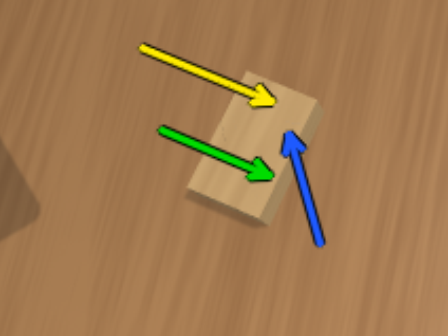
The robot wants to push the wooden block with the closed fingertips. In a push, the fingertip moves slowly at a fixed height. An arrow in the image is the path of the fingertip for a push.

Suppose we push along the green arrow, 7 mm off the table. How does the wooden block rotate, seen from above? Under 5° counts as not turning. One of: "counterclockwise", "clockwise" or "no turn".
counterclockwise
